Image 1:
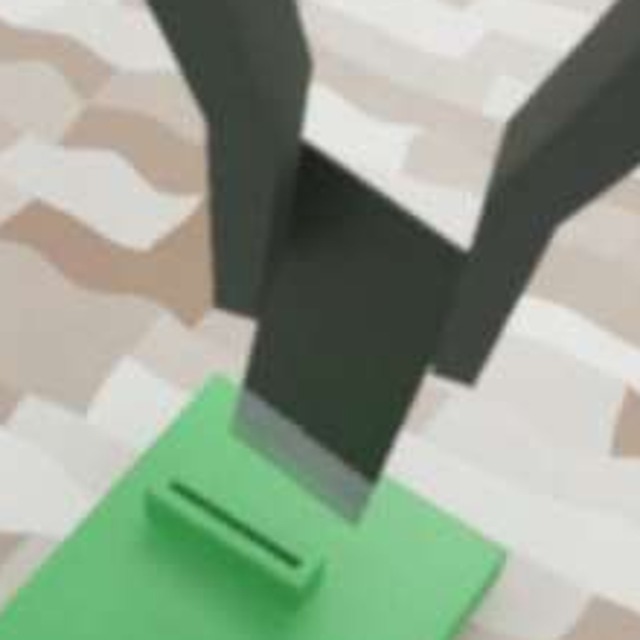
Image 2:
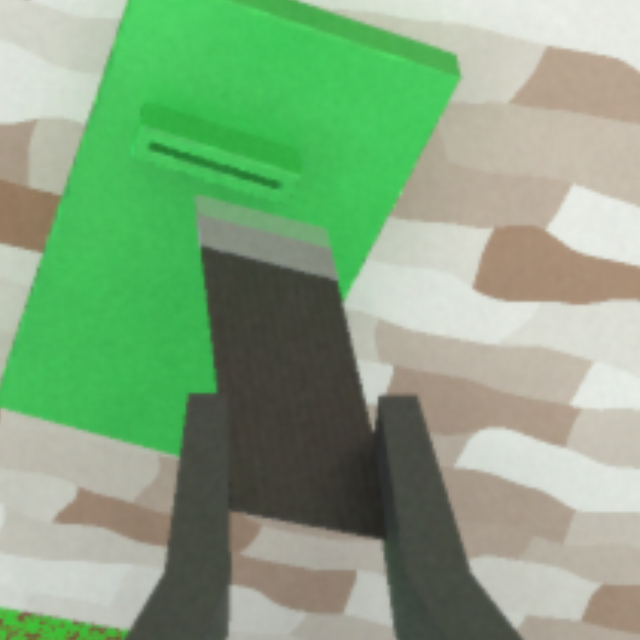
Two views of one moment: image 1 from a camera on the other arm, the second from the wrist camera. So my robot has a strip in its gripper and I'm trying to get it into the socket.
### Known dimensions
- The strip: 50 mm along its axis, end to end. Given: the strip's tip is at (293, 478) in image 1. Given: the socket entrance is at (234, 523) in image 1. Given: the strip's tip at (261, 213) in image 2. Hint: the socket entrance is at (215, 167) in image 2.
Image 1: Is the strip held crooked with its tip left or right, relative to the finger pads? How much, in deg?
Left, 4°
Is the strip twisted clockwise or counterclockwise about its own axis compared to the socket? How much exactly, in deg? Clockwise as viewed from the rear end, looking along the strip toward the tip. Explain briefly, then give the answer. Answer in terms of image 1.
Across its tip, its midline runs from (230, 430) to (357, 527)
Matched to the socket, that would run from (228, 432) to (359, 525)
So it's rolled about 2° clockwise
Answer: Clockwise, 2°
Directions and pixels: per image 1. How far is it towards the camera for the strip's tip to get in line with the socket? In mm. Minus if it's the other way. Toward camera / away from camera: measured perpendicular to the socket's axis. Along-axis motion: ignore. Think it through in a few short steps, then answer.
Image 1: tip at (293, 478), socket at (234, 523)
Image 2: tip at (261, 213), socket at (215, 167)
Let g be the gap along the axis, d the offset away from image 1's camera, and s the offset to the right in image 1
s ≈ 6.2 mm
In image 1 it looks 5.1 mm out along the axis: 0.5 g + 0.86 d - 0.03 s = 5.1
In image 2 it looks 5.3 mm out along the axis: 0.55 g - 0.8 d - 0.24 s = 5.3
Solving: g = 11.5 mm, d = -0.6 mm
Answer: -0.6
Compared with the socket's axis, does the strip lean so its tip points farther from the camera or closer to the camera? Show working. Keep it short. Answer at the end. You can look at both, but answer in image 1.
If it were straight, the strip would be seen about 32° from end-on
It's seen about 29° from end-on
Its rear end leans 32 - 29 = 3° closer to the camera, so its tip points farther from the camera
Answer: Farther
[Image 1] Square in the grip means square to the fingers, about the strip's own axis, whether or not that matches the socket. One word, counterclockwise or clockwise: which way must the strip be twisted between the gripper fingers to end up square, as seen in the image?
counterclockwise
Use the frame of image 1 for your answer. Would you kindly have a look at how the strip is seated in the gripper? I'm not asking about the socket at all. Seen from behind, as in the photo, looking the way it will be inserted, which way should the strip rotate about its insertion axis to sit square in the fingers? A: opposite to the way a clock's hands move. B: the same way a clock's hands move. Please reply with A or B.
A
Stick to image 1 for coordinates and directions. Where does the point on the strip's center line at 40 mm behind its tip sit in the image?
(366, 266)
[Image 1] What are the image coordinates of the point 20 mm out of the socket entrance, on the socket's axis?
(238, 426)
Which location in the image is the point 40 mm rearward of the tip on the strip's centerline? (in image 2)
(302, 451)
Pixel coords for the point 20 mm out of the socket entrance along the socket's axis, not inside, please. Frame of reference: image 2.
(208, 258)
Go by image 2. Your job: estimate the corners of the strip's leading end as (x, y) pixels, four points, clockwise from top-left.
(196, 194), (326, 228), (323, 233), (194, 198)
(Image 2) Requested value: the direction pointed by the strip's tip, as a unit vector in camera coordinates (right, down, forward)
[-0.08, -0.64, 0.76]
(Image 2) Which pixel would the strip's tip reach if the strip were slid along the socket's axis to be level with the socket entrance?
(262, 163)
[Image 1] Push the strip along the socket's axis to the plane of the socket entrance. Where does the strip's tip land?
(287, 531)
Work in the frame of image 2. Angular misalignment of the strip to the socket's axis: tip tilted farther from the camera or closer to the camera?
Closer
